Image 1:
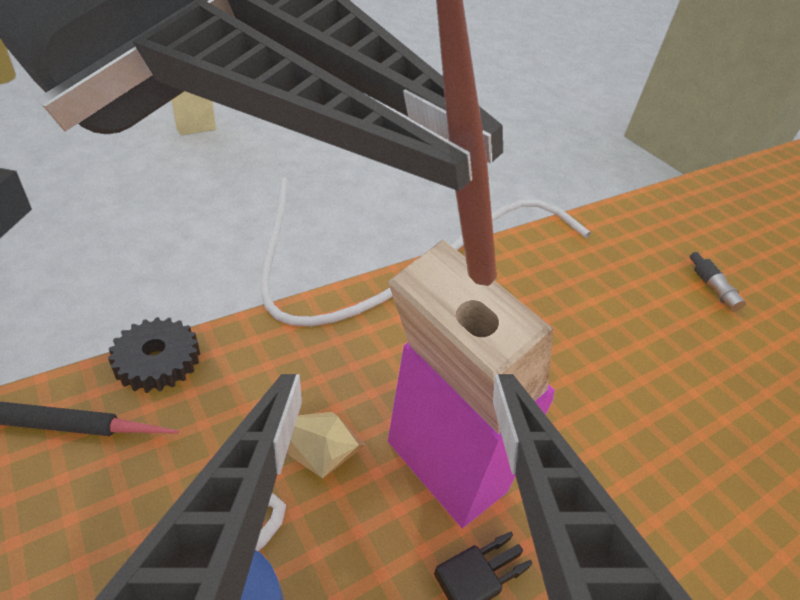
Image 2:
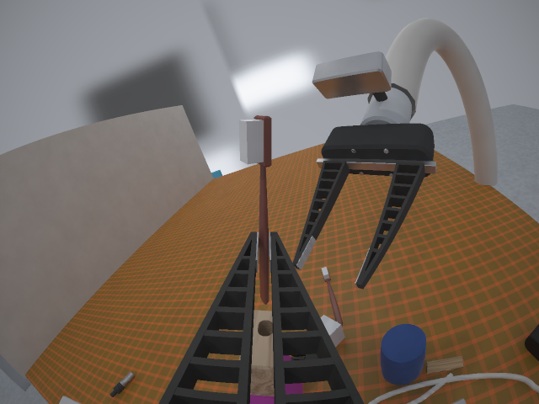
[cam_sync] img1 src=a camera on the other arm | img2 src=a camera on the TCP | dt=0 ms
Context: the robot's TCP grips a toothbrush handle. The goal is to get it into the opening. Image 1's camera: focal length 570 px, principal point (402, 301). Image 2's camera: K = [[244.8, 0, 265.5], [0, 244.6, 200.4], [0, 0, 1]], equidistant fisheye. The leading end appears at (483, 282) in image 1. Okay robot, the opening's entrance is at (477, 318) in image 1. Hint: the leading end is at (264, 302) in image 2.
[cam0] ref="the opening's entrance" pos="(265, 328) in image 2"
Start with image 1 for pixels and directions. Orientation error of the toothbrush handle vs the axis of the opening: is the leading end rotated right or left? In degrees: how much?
Right, 1°
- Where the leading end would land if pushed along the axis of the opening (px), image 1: (487, 323)
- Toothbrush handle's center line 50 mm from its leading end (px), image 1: (469, 163)
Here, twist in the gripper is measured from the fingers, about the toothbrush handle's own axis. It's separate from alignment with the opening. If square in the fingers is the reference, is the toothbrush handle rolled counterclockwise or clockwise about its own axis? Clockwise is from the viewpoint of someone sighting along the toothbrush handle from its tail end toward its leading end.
Counterclockwise
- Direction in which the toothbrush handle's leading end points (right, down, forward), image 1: [0.19, 0.55, 0.81]
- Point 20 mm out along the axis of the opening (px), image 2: (265, 311)
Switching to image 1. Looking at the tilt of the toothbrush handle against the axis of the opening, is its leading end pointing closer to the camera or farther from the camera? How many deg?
Closer, 1°
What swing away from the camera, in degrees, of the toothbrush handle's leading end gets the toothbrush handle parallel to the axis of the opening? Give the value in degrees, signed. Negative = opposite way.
+1
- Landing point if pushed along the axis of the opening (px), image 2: (264, 323)
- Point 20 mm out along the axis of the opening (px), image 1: (473, 287)
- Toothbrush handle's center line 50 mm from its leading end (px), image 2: (263, 246)
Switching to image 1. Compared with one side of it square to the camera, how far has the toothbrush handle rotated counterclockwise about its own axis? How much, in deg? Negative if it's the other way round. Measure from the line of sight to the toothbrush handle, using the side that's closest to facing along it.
-18
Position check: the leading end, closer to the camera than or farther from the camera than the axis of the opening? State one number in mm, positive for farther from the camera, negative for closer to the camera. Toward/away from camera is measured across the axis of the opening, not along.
-2.7
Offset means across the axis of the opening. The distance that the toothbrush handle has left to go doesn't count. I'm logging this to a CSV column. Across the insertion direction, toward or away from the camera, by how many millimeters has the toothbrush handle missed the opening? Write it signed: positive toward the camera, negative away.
2.7
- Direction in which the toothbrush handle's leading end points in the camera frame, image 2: [0.01, 0.92, 0.40]
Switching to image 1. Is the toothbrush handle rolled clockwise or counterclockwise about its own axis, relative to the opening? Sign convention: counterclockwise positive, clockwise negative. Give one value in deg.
+34
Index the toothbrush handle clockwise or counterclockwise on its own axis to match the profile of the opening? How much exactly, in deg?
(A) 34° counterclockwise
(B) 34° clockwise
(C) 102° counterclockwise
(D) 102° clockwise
B
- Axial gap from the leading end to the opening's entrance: 26.2 mm
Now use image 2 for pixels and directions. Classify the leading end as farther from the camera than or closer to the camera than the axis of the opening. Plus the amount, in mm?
Farther, 4.2 mm
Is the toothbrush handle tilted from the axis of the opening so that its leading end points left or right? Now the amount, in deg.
0°
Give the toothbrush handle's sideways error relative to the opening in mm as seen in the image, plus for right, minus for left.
-0.6 mm
